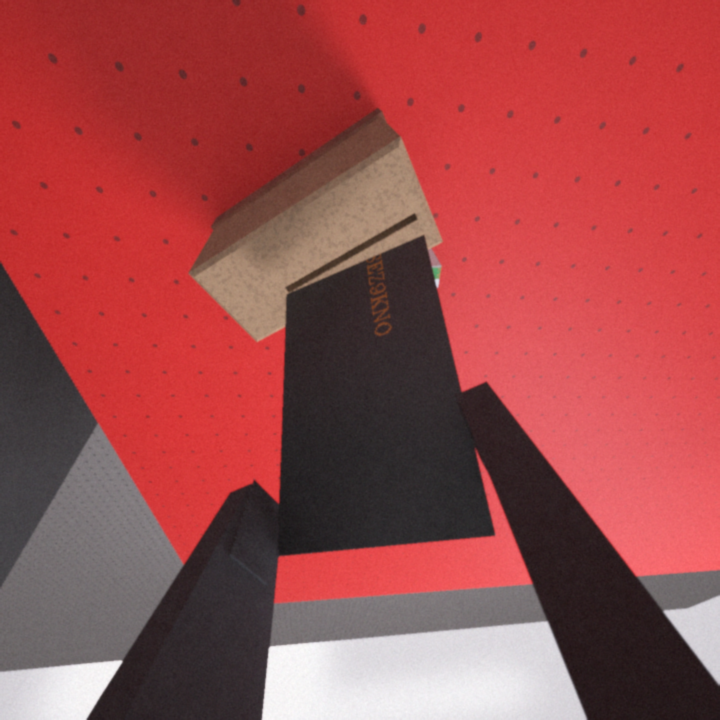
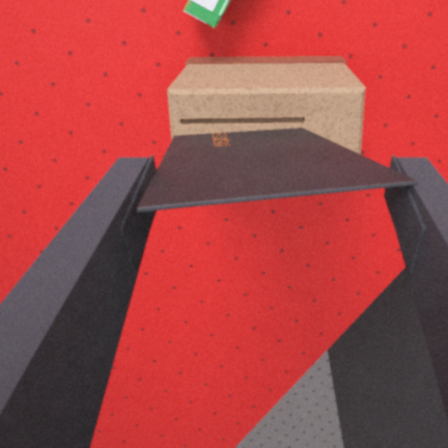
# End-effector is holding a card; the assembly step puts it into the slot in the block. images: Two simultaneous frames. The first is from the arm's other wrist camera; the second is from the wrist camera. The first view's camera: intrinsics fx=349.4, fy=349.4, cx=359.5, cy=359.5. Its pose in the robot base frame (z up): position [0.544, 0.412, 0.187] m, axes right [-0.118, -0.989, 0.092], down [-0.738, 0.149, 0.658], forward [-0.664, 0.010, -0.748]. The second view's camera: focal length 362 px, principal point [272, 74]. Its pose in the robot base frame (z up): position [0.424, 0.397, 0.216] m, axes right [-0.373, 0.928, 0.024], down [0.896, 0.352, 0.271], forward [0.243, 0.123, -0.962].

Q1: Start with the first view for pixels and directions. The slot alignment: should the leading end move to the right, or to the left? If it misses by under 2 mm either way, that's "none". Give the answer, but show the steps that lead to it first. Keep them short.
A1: Leading end at [350, 267], slot at [347, 255]
Gap along the axis ≈ 10.9 mm
Pushed straight in, it lands at [348, 253]
Its miss has a component of 0.5 px to the right
Scale that way ≈ 2.7 px/mm
Offset = 0.5 / 2.7 = 0.2 mm
Answer: none
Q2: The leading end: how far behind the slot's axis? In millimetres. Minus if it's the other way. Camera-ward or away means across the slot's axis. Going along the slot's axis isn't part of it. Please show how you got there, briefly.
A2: The first view: leading end at [350, 267], slot at [347, 255]
The second view: leading end at [240, 132], slot at [242, 121]
Let g be the gap along the axis, d the offset away from the first view's camera, and s the offset to the right in the first view
s ≈ 0.2 mm
In the first view it looks 4.0 mm out along the axis: 0.42 g + 0.91 d = 4.0
In the second view it looks 4.8 mm out along the axis: 0.39 g - 0.89 d - 0.21 s = 4.8
Solving: g = 10.9 mm, d = -0.6 mm
Answer: -0.6
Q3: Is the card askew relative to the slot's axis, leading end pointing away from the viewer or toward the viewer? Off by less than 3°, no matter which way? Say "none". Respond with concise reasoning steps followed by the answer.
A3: If it were straight, the card would be seen about 27° from end-on
It's seen about 46° from end-on
Its back end leans 46 - 27 = 19° away from the viewer, so its leading end points toward the viewer
Answer: Toward
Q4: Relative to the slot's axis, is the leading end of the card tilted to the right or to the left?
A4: Right
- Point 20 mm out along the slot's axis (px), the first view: [351, 281]
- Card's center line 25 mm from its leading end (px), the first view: [355, 326]
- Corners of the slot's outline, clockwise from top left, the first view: [284, 287], [415, 212], [417, 219], [288, 292]
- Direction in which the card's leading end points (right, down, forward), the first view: [-0.07, -0.87, 0.49]
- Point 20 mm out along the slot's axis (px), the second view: [240, 140]
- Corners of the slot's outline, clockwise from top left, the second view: [180, 119], [304, 117], [304, 122], [180, 124]
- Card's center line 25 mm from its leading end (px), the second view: [247, 142]
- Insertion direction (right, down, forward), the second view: [-0.02, -0.27, 0.96]
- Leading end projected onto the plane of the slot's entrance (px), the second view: [241, 122]
